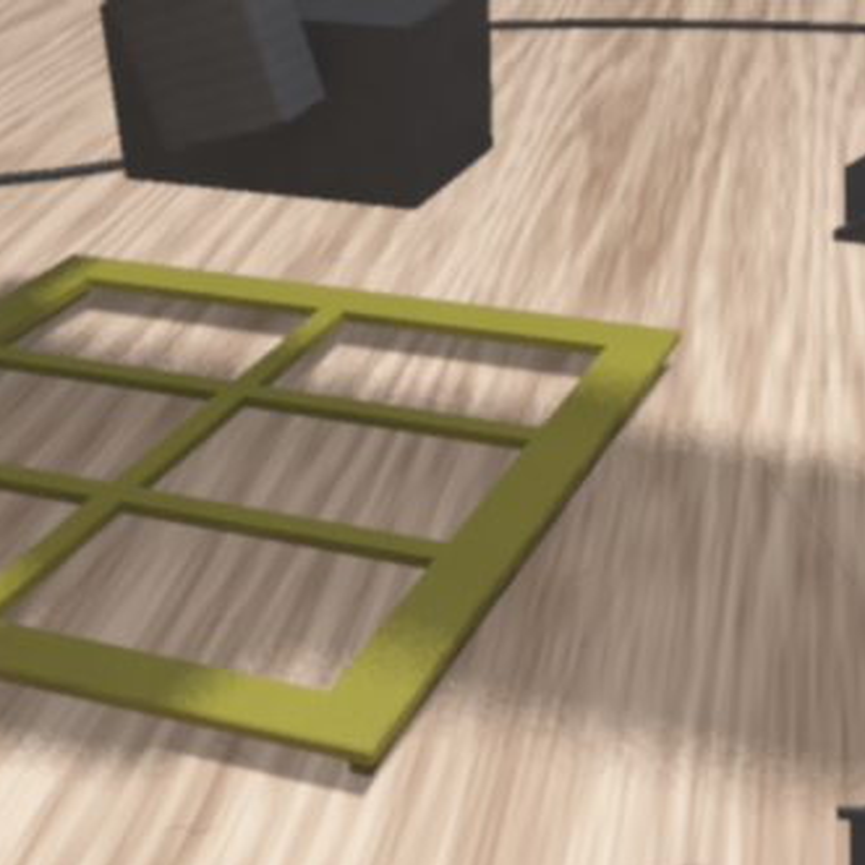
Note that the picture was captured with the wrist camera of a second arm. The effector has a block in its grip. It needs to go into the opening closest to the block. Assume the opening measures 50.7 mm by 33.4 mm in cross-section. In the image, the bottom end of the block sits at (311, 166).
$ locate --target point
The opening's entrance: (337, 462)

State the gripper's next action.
It's lined up and straight, so guide it straight in.
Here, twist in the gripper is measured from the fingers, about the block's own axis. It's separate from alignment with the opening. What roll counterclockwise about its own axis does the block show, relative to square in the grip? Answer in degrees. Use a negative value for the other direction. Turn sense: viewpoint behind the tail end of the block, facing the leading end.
0
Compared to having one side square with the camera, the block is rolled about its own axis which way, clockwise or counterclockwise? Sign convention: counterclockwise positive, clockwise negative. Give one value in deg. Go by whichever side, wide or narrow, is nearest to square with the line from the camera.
-28
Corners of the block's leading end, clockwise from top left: (130, 180), (221, 127), (488, 152), (416, 210)
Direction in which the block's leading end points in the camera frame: [0.03, 0.84, 0.55]
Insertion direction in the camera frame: [0.03, 0.84, 0.55]
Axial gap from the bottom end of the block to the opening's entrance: 45.8 mm
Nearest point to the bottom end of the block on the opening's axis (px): (311, 166)
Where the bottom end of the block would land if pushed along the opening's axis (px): (337, 462)
